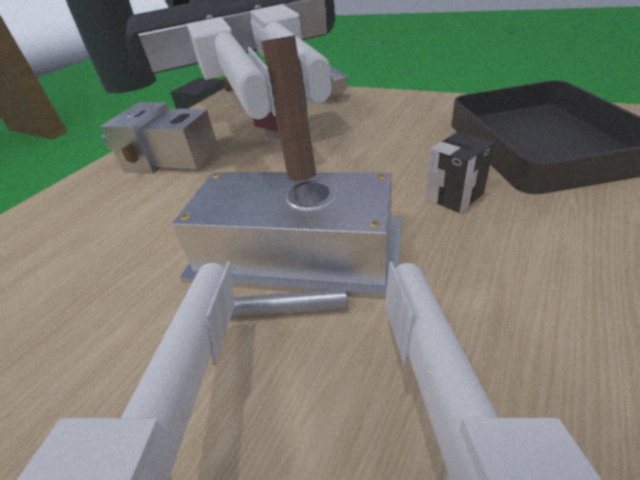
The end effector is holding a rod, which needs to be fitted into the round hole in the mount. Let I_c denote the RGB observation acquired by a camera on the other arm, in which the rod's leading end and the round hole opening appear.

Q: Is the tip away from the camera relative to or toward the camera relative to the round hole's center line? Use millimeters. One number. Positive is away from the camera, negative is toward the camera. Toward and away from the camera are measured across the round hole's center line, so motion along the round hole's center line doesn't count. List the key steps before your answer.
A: Tip at (302, 175), round hole at (311, 193)
Gap along the axis ≈ 4.8 mm
Pushed straight in, it lands at (303, 183)
Its miss has a component of 11.0 px away from the camera
Scale that way ≈ 1.0 px/mm
Offset = 11.0 / 1.0 = 11.0 mm
=> 11.0
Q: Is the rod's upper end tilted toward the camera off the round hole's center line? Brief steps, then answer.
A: If it were straight, the rod would be seen about 60° from end-on
It's seen about 71° from end-on
Its upper end leans 71 - 60 = 11° away from the camera, so its tip points toward the camera
=> No
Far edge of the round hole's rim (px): (309, 183)
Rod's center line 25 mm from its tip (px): (293, 128)
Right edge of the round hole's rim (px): (330, 190)
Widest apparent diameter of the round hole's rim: 38 px
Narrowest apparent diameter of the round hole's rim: 21 px
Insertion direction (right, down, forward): [0.12, 0.75, 0.65]
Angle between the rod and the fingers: 76°
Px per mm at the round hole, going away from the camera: 1.0
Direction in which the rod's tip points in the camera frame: [0.15, 0.86, 0.49]
